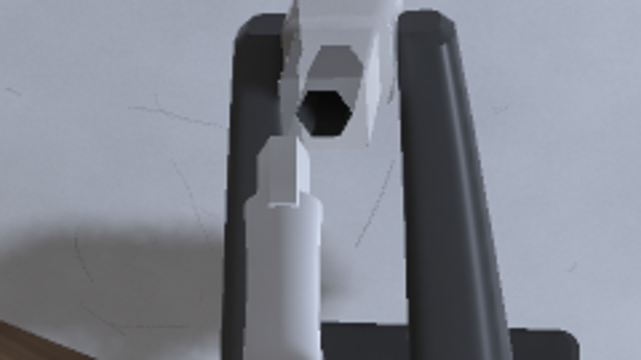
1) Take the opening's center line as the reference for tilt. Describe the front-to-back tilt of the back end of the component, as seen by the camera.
Leaning toward the camera
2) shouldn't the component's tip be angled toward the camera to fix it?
yes
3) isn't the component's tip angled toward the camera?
no
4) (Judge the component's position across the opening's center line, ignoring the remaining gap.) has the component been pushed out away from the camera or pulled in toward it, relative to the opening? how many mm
pushed out away from the camera, 3.2 mm
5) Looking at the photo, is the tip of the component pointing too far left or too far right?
It's pointing too far left.
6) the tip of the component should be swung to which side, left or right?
right
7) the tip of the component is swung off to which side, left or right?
left
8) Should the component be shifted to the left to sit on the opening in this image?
No
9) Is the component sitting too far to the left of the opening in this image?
Yes
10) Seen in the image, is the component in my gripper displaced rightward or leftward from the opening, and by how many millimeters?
Leftward, 2.8 mm
